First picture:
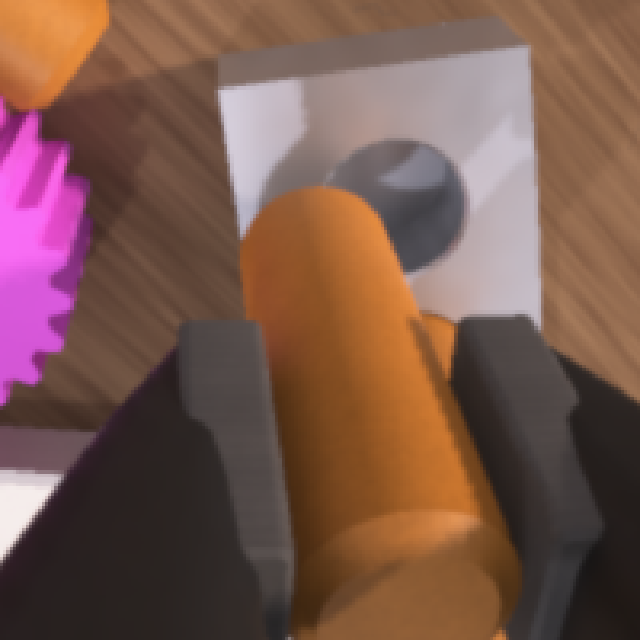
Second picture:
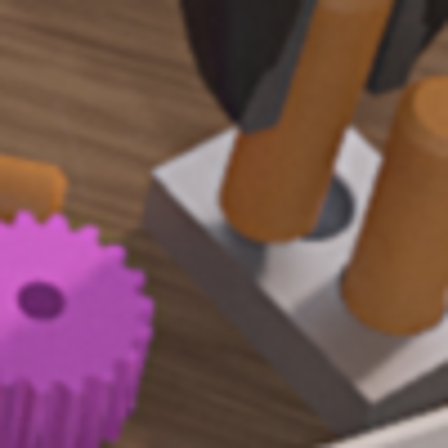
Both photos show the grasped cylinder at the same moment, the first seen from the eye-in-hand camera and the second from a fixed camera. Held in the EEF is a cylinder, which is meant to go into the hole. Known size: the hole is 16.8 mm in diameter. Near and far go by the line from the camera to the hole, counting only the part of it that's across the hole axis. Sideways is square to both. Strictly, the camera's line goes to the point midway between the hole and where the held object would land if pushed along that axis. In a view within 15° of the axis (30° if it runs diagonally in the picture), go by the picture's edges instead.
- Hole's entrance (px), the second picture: [303, 199]
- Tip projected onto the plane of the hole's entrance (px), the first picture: [309, 232]
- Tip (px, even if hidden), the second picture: [265, 212]
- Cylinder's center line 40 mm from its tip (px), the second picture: [318, 46]
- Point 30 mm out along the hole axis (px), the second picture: [337, 79]
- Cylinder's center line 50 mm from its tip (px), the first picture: [390, 545]
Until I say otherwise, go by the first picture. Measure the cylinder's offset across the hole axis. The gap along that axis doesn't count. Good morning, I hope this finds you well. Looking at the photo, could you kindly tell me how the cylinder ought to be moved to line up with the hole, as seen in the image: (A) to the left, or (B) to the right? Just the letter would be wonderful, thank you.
B
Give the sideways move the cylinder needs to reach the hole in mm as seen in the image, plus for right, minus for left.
+10 mm
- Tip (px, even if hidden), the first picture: [312, 247]
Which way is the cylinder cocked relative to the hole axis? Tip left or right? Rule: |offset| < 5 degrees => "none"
none
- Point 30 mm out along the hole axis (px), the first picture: [440, 346]
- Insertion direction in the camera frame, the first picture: [0.04, -0.33, 0.94]
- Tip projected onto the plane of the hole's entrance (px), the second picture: [261, 227]
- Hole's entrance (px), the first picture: [393, 212]
